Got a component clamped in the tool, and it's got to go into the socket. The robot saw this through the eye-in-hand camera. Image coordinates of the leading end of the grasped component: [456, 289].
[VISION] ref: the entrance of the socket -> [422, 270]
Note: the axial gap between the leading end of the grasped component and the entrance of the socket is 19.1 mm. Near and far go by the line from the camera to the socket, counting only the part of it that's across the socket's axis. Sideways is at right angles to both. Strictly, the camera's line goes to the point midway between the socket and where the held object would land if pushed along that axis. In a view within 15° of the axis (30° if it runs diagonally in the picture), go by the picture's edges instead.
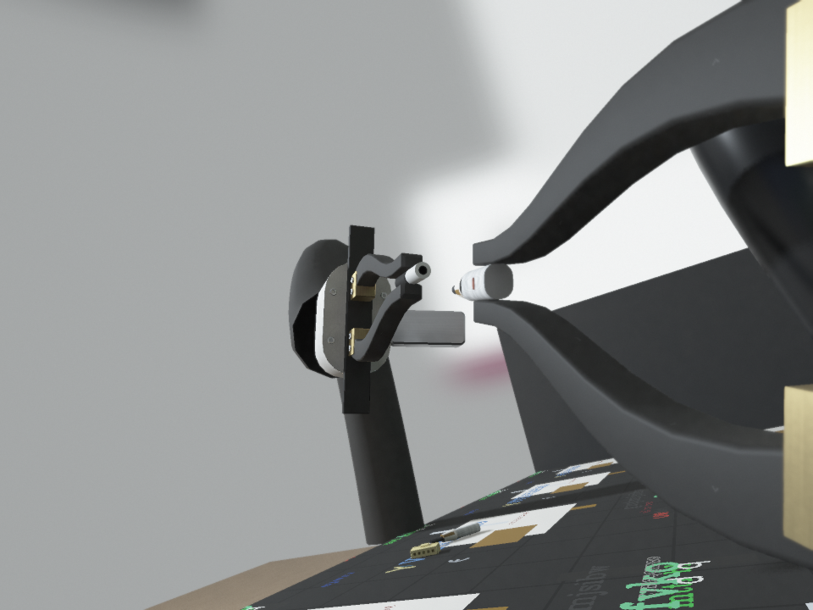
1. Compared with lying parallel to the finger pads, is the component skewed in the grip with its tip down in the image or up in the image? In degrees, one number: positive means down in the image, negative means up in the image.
3
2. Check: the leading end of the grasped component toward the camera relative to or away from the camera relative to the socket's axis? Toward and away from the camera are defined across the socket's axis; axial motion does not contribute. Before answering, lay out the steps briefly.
Tip at [456, 289], socket at [422, 270]
Gap along the axis ≈ 19.1 mm
Pushed straight in, it lands at [439, 296]
Its miss has a component of 2.4 px away from the camera
Scale that way ≈ 2.12 px/mm
Offset = 2.4 / 2.12 = 1.1 mm
=> Away
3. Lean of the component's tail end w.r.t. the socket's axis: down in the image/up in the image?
Down
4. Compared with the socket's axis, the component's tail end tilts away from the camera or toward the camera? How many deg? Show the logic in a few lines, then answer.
Tip at [456, 289]
50 mm back along its center line: [491, 282]
If it were straight, that would be at [518, 263]
The difference has a component of 31.0 px toward the camera
At about 2.88 px/mm, that's 31.0 / 2.88 = 10.8 mm
Its tail end leans asin(10.8 / 50) = 12° that way, so its tip points away from the camera
=> Toward, 12°
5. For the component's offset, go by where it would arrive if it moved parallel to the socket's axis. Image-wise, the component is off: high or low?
Low
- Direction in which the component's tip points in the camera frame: [-0.12, 0.02, 0.99]
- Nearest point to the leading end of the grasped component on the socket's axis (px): [438, 260]
